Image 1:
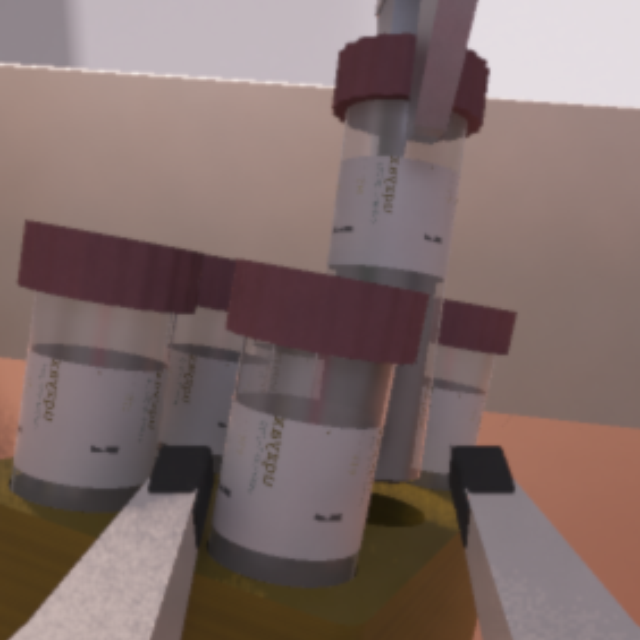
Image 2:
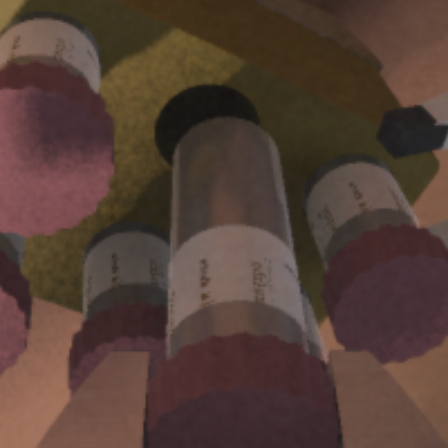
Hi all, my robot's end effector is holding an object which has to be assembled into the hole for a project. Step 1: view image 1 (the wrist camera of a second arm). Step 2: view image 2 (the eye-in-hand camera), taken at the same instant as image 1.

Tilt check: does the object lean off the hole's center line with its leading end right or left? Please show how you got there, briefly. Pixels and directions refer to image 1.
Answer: Leading end at [360, 472]
50 mm back along its center line: [389, 248]
If it were straight, that would be at [403, 249]
The difference has a component of 14.4 px left
At about 4.62 px/mm, that's 14.4 / 4.62 = 3.1 mm
Its rear end leans asin(3.1 / 50) = 4° that way, so its leading end points right
Answer: Right

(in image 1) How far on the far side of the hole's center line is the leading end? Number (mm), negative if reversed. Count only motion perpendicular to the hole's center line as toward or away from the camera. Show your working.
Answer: Image 1: leading end at [360, 472], hole at [367, 506]
Image 2: leading end at [226, 161], hole at [207, 132]
Let g be the gap along the axis, d the offset away from image 1's camera, and s the offset to the right in image 1
s ≈ -3.1 mm
In image 1 it looks 7.1 mm out along the axis: 0.96 g + 0.27 d = 7.1
In image 2 it looks 2.9 mm across the axis (right is positive): -0.92 d + 0.38 s = 2.9
Solving: g = 8.6 mm, d = -4.4 mm
Answer: -4.4

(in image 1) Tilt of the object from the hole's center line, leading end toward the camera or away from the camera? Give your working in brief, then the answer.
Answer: If it were straight, the object would be seen about 77° from end-on
It's seen about 81° from end-on
Its rear end leans 81 - 77 = 4° away from the camera, so its leading end points toward the camera
Answer: Toward

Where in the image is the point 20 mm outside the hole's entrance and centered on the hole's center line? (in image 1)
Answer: [384, 422]

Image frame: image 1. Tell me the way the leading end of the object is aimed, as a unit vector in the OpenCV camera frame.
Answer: [-0.13, 0.99, 0.06]

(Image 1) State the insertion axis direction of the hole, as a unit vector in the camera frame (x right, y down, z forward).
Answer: [-0.18, 0.97, 0.14]

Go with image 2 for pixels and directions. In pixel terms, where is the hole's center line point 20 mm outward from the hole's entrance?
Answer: [216, 171]

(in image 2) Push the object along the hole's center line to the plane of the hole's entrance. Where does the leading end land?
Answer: [222, 144]

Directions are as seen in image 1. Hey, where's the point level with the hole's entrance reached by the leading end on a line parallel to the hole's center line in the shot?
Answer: [353, 508]

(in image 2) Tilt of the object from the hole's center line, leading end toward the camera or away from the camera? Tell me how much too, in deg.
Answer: Toward, 1°

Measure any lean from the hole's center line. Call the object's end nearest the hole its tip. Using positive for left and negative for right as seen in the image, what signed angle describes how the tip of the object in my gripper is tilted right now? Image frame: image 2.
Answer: -6°

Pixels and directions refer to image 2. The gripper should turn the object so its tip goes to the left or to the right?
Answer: So the tip goes to the left.
